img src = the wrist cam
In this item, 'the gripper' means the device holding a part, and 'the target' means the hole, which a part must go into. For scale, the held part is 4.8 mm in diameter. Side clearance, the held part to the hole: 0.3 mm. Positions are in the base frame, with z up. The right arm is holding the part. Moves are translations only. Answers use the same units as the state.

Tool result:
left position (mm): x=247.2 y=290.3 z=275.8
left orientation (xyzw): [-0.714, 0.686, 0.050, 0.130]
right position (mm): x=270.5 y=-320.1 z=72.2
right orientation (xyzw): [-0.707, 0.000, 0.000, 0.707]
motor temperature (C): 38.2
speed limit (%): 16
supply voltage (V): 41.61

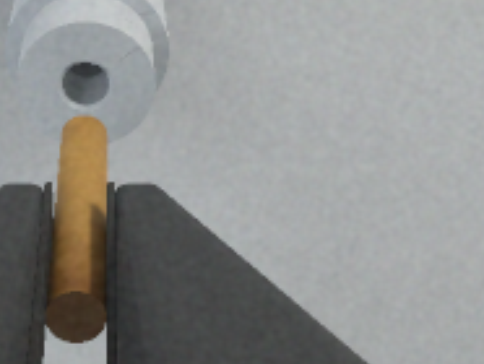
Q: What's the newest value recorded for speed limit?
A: 16%
